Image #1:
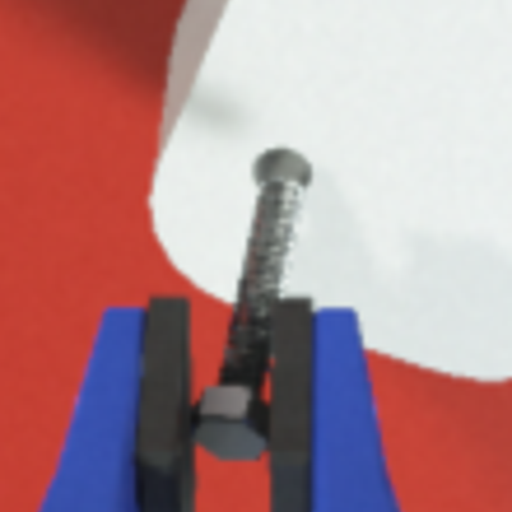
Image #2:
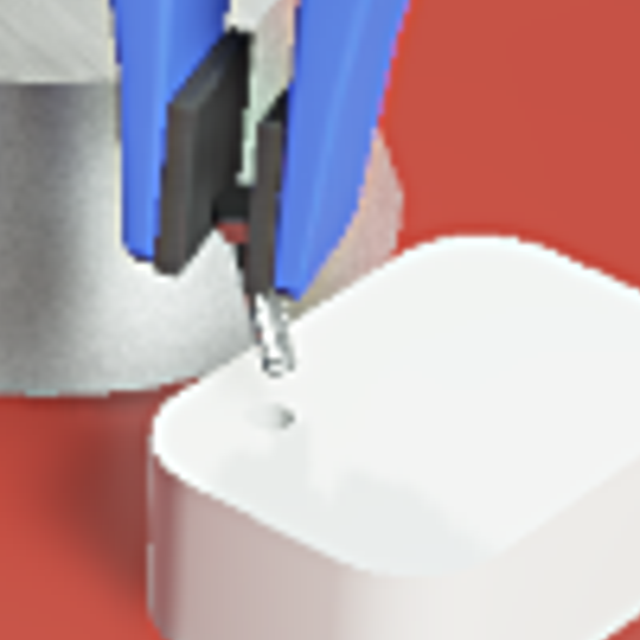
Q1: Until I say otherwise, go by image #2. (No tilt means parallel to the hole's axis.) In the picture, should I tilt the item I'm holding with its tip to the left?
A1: Yes

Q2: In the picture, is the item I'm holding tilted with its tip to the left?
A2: No

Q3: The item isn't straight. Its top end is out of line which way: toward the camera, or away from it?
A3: toward

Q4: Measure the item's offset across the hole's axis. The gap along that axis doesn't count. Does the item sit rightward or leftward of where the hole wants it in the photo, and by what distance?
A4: Rightward, 1 mm

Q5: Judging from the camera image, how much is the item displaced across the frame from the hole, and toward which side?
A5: 1 mm toward the right

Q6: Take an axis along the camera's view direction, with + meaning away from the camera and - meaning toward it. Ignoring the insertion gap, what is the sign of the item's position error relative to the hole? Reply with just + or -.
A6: +
